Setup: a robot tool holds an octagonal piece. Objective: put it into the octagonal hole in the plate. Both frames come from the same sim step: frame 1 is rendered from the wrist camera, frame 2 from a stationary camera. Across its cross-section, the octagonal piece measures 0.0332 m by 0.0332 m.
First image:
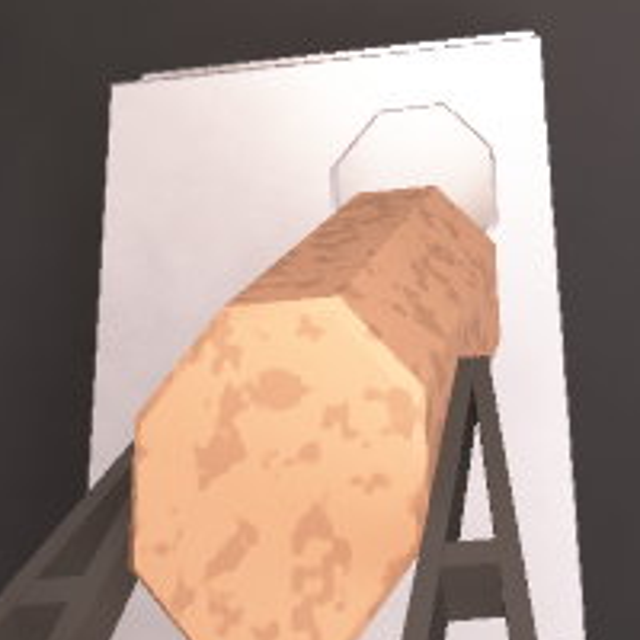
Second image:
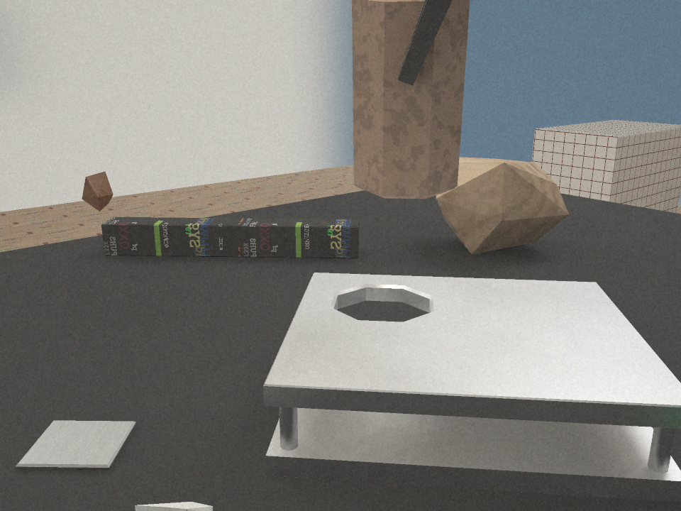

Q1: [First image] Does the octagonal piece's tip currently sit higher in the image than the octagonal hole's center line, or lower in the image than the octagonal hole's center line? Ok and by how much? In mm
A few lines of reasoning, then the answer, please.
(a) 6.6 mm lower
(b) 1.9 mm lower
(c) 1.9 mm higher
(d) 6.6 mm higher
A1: Leading end at (402, 297), octagonal hole at (414, 195)
Gap along the axis ≈ 43.1 mm
Pushed straight in, it lands at (415, 230)
Its miss has a component of 35.2 px down in the image
Scale that way ≈ 5.31 px/mm
Offset = 35.2 / 5.31 = 6.6 mm
Answer: a
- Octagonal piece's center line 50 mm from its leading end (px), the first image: (301, 443)
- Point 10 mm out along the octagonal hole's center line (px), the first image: (412, 206)
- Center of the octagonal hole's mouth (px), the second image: (382, 301)
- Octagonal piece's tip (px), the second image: (405, 181)
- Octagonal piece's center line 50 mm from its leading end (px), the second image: (409, 22)
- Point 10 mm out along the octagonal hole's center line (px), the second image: (383, 274)
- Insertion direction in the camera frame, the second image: [0.00, 0.95, 0.30]
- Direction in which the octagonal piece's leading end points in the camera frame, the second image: [0.02, 0.89, 0.46]
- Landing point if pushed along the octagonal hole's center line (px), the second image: (401, 302)

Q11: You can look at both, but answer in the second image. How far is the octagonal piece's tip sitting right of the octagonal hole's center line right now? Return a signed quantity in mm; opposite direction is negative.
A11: 6.6

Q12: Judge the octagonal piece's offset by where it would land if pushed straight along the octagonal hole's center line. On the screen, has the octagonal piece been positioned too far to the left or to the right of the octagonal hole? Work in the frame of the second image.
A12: It has been positioned too far to the right.
